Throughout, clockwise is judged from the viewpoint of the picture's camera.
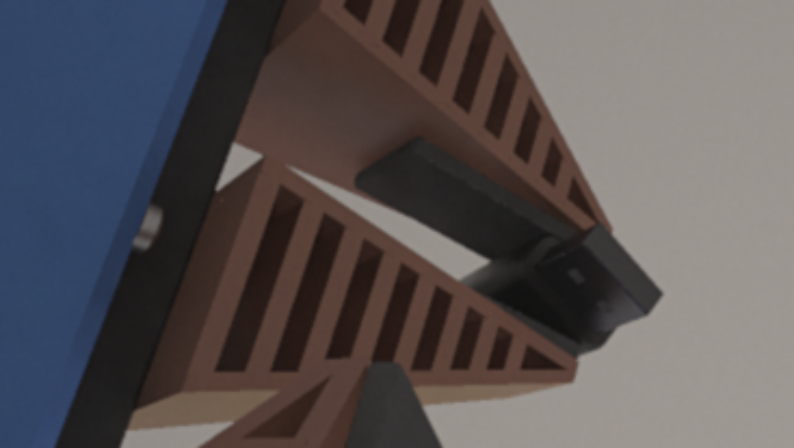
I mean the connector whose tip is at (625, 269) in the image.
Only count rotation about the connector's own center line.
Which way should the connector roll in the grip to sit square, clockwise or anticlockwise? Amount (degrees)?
22.1° anticlockwise

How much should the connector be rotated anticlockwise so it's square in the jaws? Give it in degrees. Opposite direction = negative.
+22.1

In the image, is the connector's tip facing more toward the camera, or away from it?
toward
